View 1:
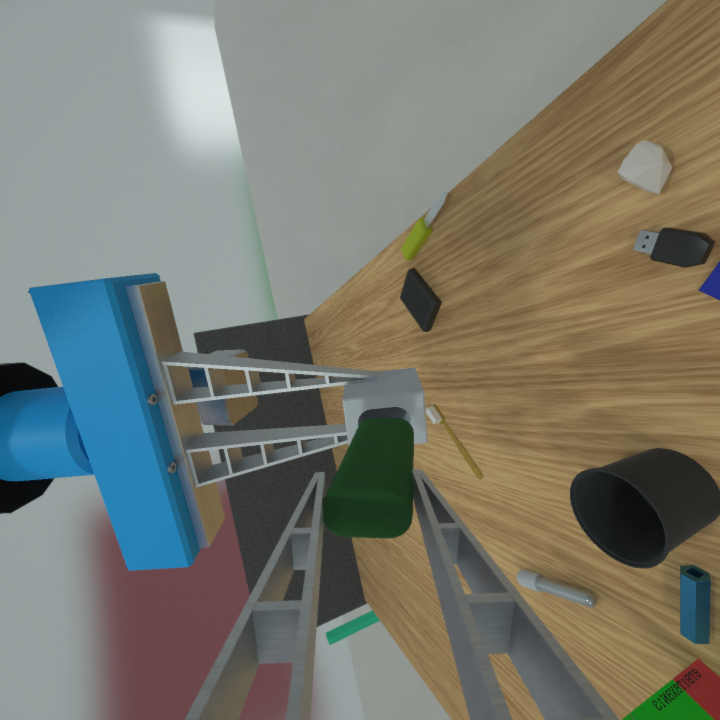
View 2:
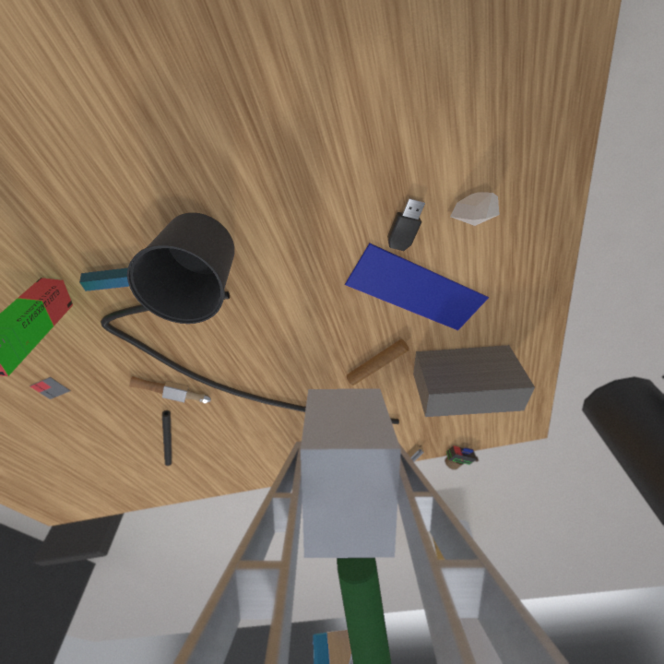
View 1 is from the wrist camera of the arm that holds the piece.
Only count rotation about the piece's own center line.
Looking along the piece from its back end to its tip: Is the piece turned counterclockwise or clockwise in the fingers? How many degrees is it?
3° counterclockwise
